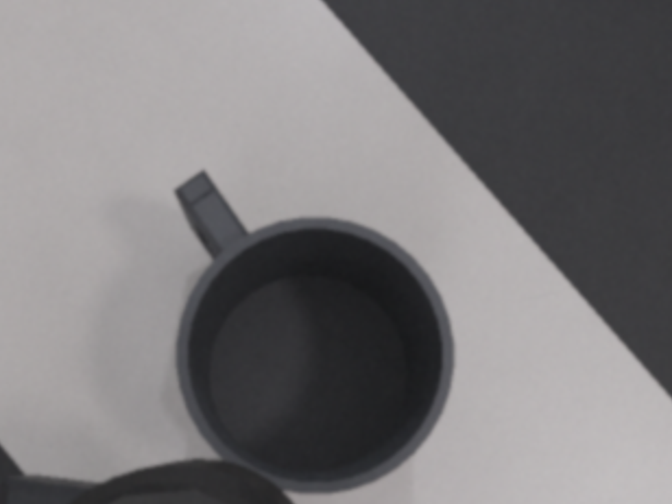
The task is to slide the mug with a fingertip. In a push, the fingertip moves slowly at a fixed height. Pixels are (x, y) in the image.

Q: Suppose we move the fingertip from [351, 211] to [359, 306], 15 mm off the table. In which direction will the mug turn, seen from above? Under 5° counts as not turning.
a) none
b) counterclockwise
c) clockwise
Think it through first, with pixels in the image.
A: In the image, it goes mostly down.
The center of mass is at [300, 353]. Projected to the push's height, it's at [299, 358].
The push's line passes right of the center of mass.
Pushing down, right of the center of mass, turns it clockwise.
Answer: c
